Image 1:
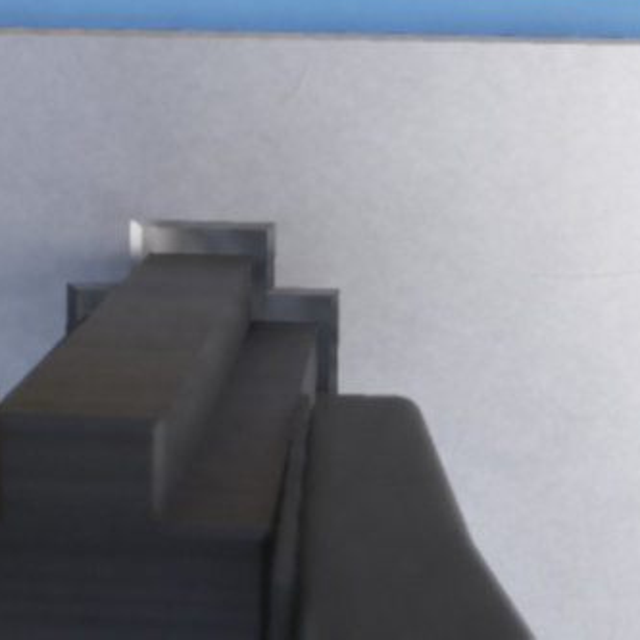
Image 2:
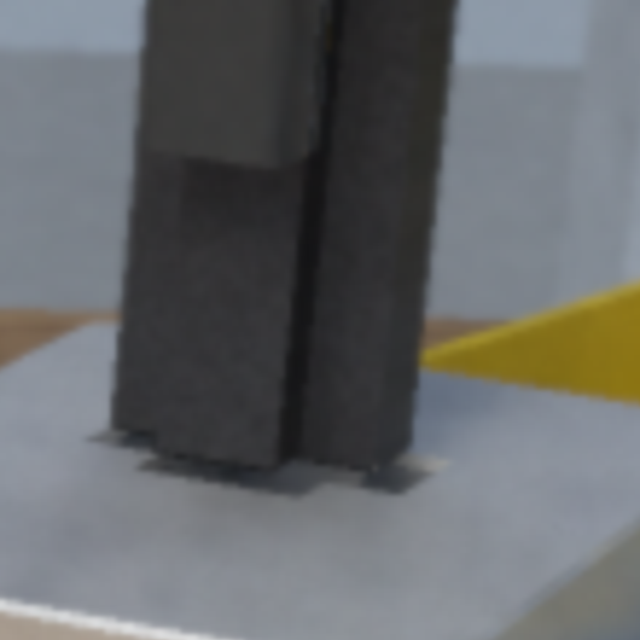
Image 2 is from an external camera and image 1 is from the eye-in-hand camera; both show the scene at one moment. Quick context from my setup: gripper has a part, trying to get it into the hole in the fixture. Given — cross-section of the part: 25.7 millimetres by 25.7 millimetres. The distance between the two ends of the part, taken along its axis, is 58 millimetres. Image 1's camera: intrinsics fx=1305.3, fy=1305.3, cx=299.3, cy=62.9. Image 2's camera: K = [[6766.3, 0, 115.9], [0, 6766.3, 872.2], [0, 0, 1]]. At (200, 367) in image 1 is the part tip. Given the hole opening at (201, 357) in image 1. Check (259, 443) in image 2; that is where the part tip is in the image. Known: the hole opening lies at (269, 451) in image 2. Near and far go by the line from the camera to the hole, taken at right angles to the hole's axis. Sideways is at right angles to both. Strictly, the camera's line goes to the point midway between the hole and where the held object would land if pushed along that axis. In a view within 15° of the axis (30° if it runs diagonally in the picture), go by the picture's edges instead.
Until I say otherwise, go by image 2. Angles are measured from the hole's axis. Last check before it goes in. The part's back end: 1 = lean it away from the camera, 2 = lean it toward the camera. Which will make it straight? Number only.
2

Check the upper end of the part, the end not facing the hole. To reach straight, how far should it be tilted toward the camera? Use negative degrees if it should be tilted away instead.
2°
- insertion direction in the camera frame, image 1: [0.04, -0.04, 1.00]
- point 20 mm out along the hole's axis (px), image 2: (290, 238)
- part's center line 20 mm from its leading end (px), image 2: (281, 228)
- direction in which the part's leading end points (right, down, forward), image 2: [-0.09, 0.96, 0.26]
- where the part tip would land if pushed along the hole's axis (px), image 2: (259, 449)
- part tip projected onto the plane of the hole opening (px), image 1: (200, 366)
